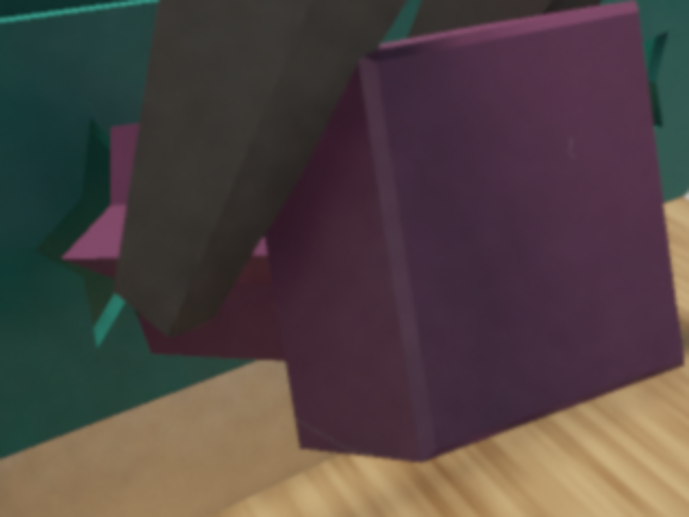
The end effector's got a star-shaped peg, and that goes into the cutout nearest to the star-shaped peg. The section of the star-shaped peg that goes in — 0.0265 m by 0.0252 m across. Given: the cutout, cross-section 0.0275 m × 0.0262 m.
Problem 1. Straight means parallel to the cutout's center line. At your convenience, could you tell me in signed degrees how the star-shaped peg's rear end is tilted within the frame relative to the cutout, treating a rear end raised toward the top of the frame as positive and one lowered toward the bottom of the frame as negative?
+7°

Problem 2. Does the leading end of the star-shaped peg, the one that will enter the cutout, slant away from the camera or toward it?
away

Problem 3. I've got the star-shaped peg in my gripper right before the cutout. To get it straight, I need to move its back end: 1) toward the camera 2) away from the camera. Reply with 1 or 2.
2

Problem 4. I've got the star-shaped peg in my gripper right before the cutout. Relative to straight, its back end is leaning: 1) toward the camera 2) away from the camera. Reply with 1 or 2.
1

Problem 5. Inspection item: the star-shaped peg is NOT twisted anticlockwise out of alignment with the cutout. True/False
False

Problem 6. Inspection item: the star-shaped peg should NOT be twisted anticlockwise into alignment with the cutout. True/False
True
